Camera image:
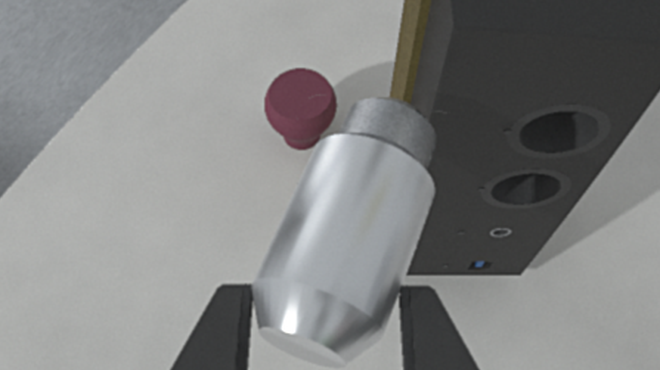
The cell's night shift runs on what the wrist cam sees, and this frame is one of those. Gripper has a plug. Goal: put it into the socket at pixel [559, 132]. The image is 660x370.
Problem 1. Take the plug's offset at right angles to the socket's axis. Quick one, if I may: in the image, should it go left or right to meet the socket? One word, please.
right

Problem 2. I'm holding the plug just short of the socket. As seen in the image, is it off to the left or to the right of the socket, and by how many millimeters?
To the left, 35 mm

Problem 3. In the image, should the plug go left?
No

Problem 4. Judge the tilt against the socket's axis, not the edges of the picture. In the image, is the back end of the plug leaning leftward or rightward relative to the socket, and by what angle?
Leftward, 19°

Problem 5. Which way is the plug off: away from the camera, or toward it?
toward

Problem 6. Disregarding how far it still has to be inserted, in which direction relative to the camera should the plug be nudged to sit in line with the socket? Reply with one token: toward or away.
away

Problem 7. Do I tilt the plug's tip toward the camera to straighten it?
Yes.
